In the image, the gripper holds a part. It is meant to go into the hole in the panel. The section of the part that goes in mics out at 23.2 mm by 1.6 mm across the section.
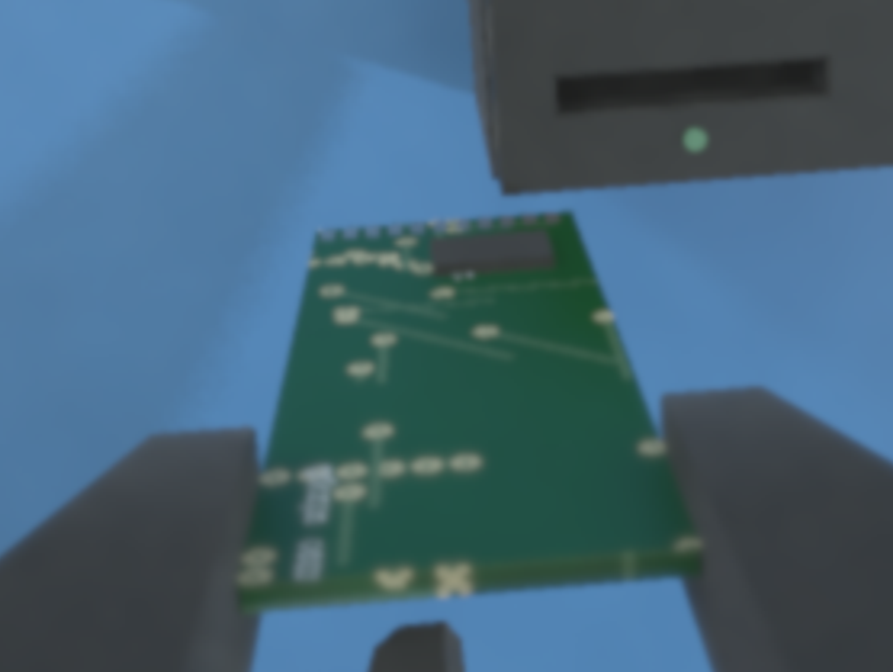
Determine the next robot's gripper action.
Shift the part 22.6 mm right and 12.3 mm toward the top of the picture. Then guide it straight in.
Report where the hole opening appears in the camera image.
(692, 86)
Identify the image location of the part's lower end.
(445, 228)
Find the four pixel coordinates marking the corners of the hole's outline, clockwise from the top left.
(555, 79), (826, 59), (827, 94), (557, 114)
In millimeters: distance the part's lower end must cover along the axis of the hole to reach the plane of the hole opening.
Can't tell exactly when looking along the axis: probably 0 to 6 mm. A look from the side would help.
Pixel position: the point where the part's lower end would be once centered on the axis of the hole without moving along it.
(697, 91)
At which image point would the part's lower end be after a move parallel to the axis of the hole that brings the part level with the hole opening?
(444, 221)
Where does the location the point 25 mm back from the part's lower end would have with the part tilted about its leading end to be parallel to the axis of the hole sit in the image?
(451, 311)
